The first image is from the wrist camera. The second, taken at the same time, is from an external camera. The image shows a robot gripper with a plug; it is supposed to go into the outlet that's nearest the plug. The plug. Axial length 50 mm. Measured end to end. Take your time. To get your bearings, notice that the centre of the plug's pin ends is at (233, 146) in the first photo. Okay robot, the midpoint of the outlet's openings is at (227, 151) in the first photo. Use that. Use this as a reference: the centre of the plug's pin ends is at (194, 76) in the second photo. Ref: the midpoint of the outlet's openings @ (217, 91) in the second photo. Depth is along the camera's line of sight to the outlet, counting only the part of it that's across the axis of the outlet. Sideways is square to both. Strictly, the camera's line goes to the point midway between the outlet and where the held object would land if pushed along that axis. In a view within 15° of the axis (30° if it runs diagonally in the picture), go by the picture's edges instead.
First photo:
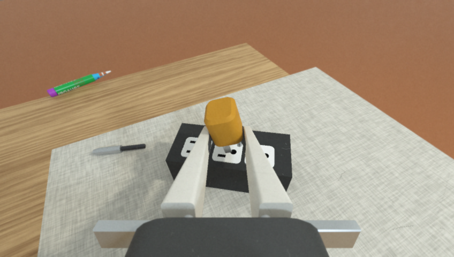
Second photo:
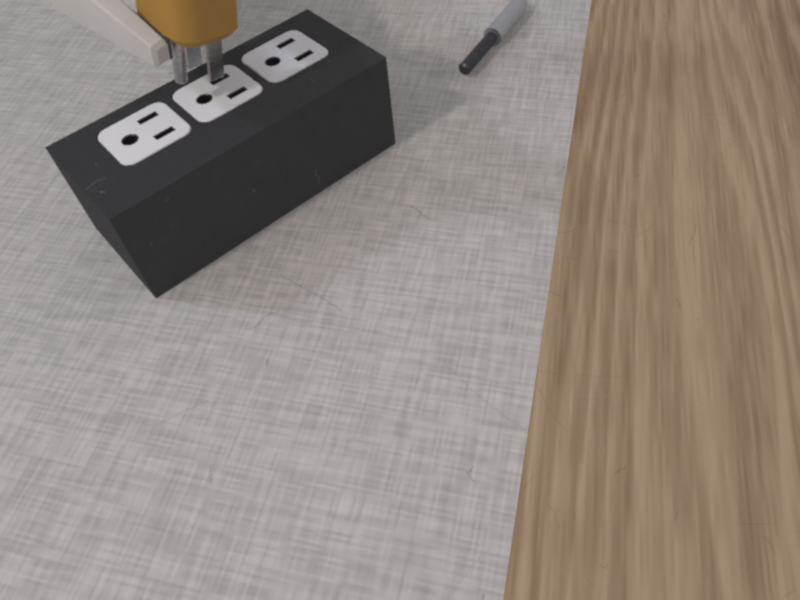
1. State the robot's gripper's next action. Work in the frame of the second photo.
Tilt the plug's rear end 13 deg left and 6 deg towards the camera, pivoting on its tip. Roll it 9 deg clockwise, as seen from its rear end. Move the plug 6.1 mm right and 1.6 mm away from the camera. Then push it straight in.
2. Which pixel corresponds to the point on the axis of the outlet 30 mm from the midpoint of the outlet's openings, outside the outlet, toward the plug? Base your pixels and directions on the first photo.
(227, 131)
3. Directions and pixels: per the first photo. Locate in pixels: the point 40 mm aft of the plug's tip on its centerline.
(222, 116)
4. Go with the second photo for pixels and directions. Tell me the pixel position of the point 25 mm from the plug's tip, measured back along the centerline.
(187, 9)
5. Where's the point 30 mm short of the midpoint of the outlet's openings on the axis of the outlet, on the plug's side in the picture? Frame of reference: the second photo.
(192, 20)
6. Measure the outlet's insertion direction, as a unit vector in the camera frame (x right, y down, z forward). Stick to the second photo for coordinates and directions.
[0.08, 0.60, 0.79]
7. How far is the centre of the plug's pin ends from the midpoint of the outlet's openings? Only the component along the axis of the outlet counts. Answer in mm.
9.9 mm
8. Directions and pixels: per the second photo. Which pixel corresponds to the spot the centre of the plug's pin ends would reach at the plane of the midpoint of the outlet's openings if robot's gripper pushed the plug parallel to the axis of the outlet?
(202, 98)
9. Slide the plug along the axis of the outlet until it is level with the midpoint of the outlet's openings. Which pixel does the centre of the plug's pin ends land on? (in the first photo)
(233, 152)
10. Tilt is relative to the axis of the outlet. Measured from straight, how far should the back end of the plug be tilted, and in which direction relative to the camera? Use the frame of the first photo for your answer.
2°, toward the camera
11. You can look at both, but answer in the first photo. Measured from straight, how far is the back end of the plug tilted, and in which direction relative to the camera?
2°, away from the camera
